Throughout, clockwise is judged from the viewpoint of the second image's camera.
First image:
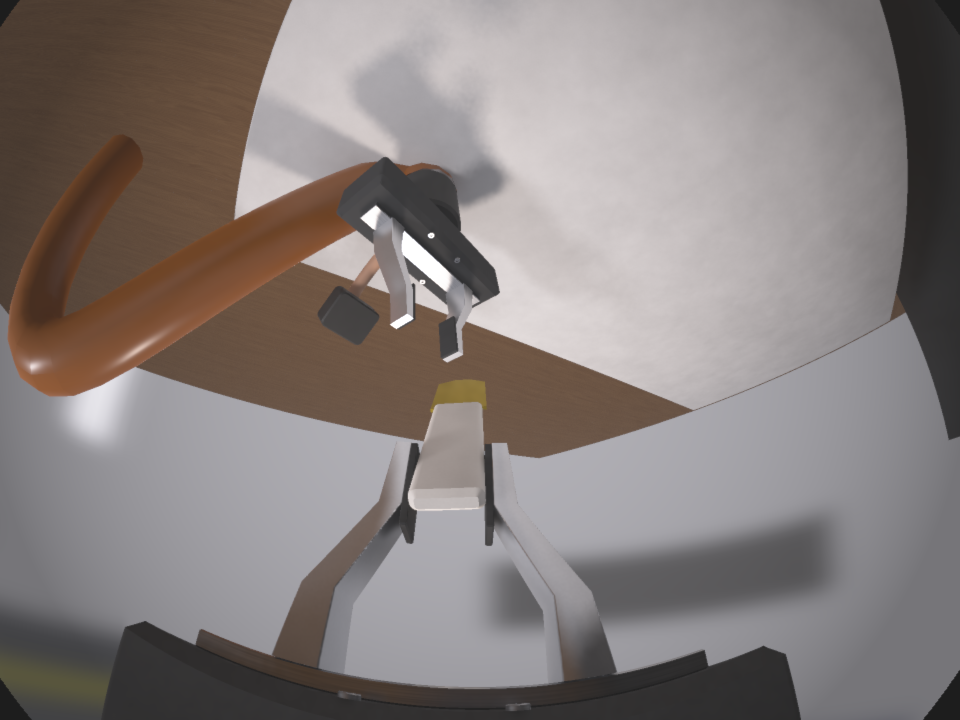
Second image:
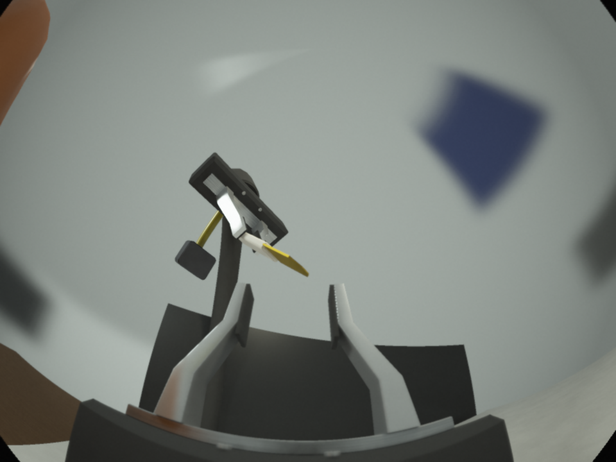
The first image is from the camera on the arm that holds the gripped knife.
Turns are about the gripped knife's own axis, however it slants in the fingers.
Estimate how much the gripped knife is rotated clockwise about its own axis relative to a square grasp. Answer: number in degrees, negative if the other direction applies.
4
